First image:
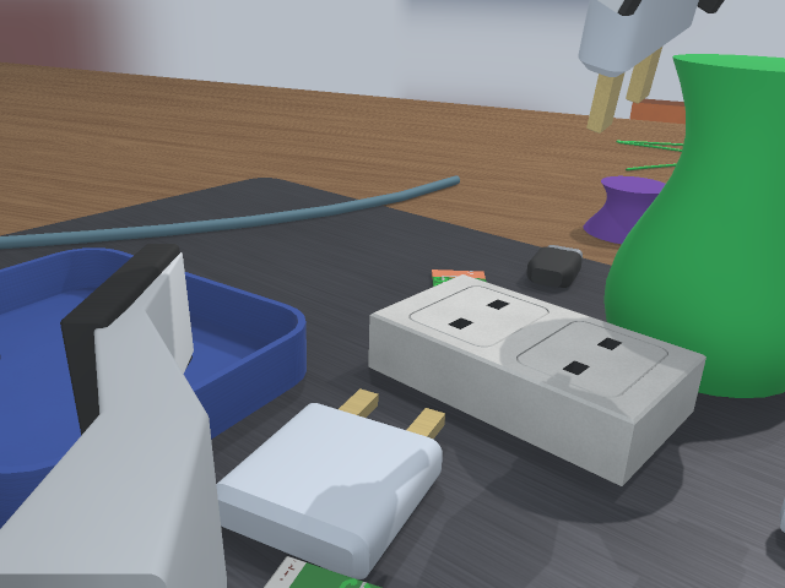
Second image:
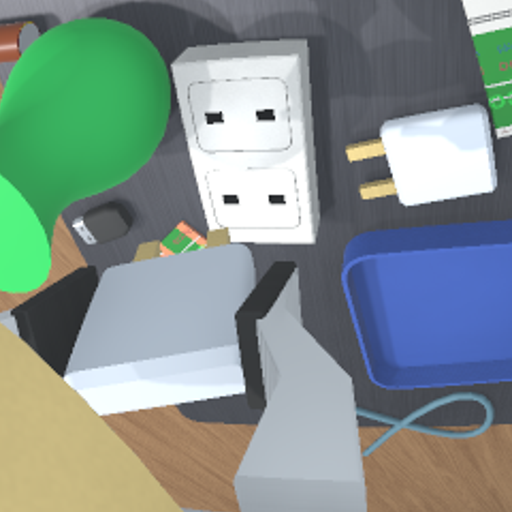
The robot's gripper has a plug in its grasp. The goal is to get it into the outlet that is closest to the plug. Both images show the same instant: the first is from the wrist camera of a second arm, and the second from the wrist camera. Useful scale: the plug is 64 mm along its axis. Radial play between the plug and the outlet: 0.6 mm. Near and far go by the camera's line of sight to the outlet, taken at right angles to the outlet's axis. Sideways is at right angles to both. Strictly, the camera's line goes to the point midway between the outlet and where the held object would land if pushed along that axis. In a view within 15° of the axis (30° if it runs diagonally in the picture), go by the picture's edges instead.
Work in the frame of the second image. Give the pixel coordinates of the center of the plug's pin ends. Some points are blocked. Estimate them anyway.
(184, 240)

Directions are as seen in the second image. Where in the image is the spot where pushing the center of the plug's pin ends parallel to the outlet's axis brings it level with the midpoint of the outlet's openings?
(241, 125)

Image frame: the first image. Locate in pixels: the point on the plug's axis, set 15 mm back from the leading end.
(632, 58)

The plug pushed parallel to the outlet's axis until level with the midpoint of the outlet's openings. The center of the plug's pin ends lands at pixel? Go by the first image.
(580, 351)

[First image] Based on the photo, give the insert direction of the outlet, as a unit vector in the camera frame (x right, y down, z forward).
[-0.04, 0.91, 0.41]

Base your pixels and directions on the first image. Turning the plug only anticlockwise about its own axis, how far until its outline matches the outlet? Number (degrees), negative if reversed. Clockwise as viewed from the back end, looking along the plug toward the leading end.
-2

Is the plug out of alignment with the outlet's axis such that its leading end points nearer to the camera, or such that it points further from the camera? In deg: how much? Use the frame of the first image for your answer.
Further, 18°

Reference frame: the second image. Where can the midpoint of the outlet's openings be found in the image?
(239, 116)

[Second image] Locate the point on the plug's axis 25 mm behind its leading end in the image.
(174, 285)

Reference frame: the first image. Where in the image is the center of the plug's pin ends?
(618, 112)

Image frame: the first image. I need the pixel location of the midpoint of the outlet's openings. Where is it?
(593, 355)

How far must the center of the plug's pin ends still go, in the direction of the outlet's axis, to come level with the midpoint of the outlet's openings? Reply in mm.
72.4 mm

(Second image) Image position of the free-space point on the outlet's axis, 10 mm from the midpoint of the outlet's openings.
(233, 128)

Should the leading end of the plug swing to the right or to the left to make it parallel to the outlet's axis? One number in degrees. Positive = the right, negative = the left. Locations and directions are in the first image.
5

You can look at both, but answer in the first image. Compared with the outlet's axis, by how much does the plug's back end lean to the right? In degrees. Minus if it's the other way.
5

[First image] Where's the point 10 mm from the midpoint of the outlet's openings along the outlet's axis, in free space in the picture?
(598, 326)
